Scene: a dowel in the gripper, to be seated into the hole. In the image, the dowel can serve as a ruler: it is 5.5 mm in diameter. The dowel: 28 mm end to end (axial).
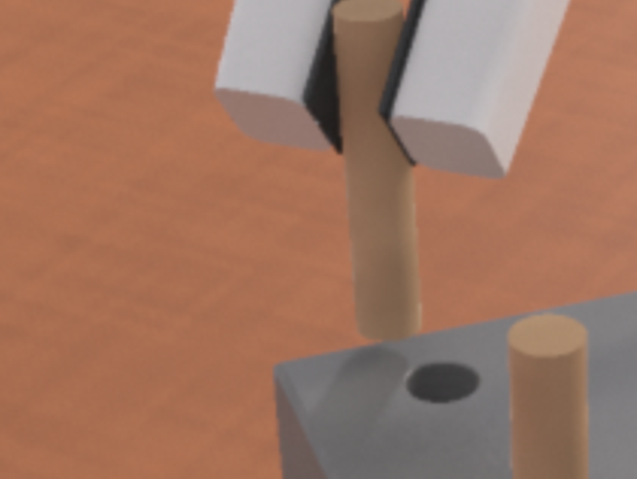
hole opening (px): (441, 381)
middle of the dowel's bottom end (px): (389, 325)
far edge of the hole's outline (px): (440, 361)
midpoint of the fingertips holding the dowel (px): (359, 133)
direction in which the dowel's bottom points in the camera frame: [0.05, 0.86, 0.50]
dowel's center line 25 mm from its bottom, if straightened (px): (373, 54)
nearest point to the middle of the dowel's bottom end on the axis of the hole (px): (440, 363)

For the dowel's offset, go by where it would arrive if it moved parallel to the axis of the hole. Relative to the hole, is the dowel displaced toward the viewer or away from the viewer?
Away from the viewer

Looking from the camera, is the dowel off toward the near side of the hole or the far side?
Far side

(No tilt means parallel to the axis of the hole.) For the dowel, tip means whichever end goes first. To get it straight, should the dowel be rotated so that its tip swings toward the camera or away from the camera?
Away from the camera

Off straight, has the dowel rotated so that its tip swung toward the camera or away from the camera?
Toward the camera

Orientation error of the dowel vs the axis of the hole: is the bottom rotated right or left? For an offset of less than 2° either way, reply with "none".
none

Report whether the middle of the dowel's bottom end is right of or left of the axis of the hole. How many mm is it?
left, 4 mm

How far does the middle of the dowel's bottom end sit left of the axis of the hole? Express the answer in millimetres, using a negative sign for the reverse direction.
4

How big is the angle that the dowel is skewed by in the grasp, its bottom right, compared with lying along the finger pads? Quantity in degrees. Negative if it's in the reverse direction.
3
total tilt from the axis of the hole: 4°
